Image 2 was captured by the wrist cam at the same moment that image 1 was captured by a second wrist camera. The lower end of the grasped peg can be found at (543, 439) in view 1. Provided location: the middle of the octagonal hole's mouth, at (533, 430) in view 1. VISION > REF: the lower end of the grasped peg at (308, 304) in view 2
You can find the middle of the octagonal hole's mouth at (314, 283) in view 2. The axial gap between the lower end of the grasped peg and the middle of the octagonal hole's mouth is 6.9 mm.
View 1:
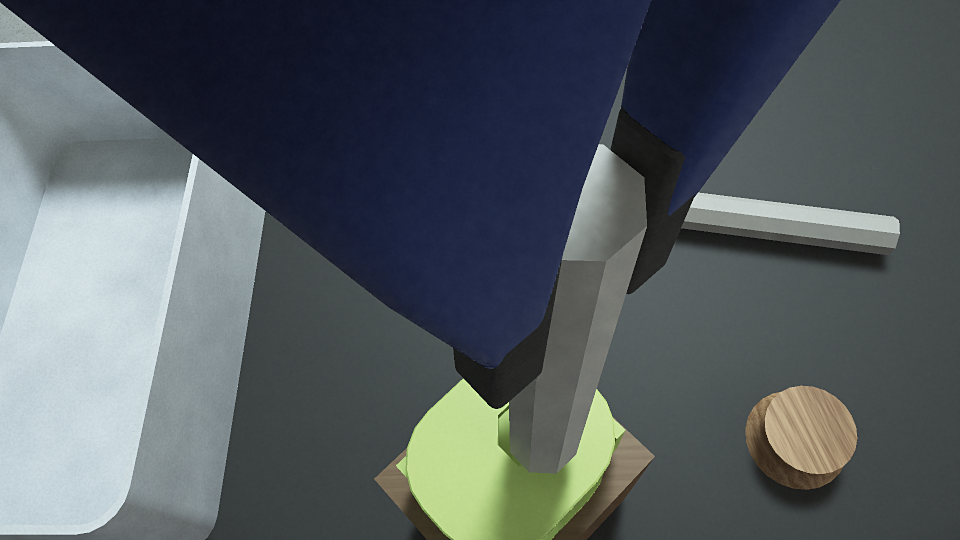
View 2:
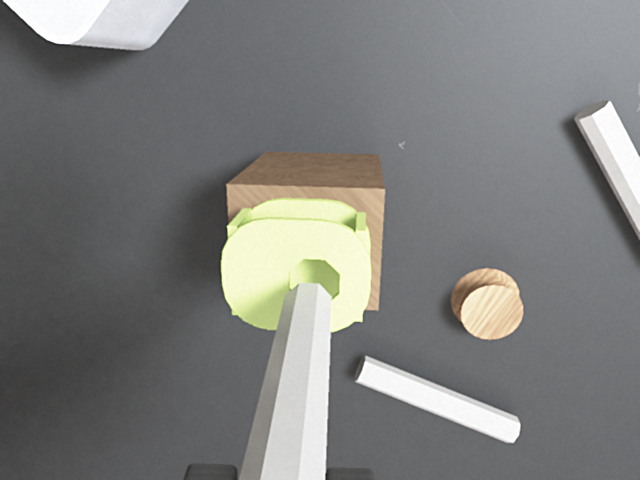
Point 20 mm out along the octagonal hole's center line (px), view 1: (533, 406)
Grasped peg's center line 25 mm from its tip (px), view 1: (547, 404)
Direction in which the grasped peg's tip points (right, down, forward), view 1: [0.03, 0.46, 0.89]
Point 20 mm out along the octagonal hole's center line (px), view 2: (307, 312)
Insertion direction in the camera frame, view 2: [0.09, -0.32, 0.94]
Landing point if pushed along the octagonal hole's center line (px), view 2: (310, 294)
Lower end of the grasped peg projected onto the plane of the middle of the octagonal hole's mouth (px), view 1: (542, 446)
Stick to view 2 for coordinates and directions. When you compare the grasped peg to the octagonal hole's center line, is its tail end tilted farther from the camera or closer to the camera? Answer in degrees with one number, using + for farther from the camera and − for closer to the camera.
-1
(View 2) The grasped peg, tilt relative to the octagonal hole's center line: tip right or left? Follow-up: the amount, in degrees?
3° left
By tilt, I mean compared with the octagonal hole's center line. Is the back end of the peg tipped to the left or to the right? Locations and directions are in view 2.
right
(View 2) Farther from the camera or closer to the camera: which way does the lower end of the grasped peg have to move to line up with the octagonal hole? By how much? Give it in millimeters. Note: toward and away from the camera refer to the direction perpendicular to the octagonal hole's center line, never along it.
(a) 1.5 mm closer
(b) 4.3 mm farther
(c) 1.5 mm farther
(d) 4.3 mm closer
d
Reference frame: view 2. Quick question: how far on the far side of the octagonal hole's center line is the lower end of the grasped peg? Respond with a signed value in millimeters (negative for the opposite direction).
+4.3
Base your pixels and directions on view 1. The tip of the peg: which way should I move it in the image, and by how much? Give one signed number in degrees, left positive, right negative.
-2°
